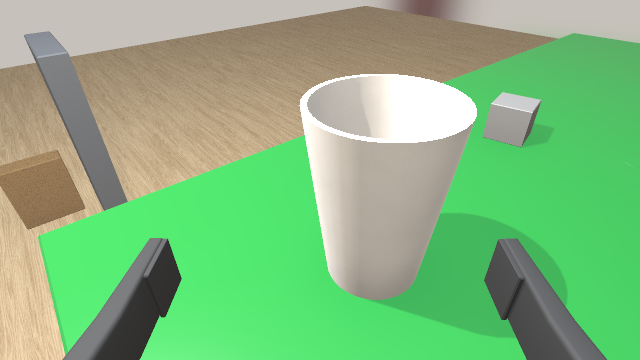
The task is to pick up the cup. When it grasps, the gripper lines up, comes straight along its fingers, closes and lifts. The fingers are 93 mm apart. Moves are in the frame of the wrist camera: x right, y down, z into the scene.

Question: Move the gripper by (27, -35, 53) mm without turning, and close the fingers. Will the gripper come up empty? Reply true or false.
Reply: true

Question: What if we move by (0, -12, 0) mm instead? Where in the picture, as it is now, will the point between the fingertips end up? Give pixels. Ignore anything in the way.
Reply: (331, 219)

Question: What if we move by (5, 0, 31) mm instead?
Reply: (341, 241)

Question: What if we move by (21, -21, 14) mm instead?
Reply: (393, 186)

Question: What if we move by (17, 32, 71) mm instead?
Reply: (361, 292)
